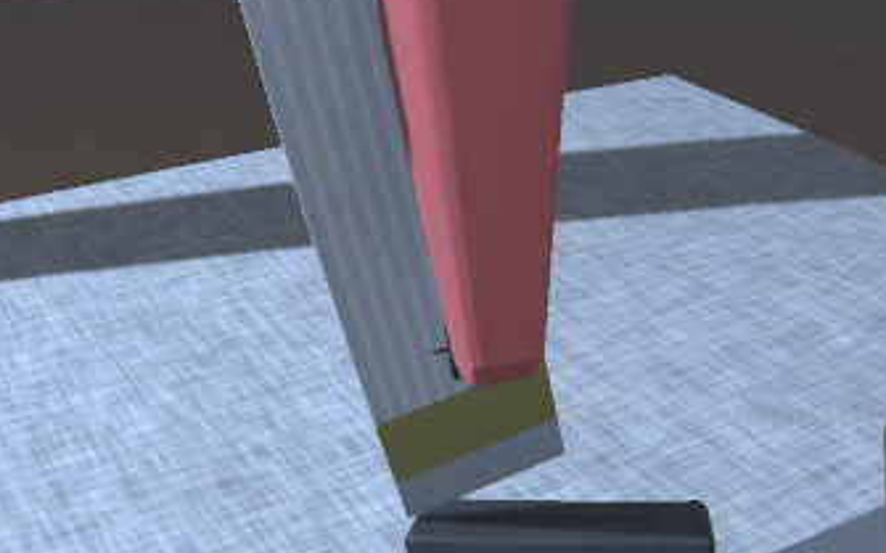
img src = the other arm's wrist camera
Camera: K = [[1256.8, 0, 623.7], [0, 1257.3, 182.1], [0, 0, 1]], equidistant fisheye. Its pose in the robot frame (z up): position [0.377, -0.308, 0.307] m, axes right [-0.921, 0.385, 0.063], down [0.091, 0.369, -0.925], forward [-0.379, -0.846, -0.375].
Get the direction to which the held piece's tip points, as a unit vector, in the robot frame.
[-0.25, -0.16, -0.96]

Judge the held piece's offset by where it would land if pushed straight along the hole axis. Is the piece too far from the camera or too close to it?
Too far from the camera, by 1.6 mm.

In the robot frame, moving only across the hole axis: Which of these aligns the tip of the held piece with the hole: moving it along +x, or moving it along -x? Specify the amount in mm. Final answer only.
4.8 mm -x

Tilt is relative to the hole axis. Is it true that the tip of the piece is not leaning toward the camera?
Yes

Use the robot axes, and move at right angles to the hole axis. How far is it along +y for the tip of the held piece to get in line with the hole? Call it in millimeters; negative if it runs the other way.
3.2

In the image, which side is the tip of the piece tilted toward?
Right

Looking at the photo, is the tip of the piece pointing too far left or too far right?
It's pointing too far right.

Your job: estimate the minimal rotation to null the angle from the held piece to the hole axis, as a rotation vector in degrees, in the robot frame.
[29, -19, -4]

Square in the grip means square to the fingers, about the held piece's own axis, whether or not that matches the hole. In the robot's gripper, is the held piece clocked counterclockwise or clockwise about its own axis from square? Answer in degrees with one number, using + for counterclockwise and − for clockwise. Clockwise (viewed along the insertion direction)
-4

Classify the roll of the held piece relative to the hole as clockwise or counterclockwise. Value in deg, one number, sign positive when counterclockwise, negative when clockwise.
24

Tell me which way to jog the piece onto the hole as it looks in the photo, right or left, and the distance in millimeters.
Right, 5.6 millimeters

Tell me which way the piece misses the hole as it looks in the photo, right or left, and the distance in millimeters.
Left, 5.6 millimeters
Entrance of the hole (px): (561, 518)
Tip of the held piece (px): (485, 482)
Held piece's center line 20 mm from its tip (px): (430, 281)
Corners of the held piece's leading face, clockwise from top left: (405, 512), (561, 447), (565, 453), (408, 518)
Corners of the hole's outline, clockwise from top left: (473, 514), (651, 516), (652, 521), (471, 519)
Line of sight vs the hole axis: 73°
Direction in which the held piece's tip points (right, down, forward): [0.11, 0.80, 0.59]
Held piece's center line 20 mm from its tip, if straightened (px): (481, 216)
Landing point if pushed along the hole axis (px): (486, 512)
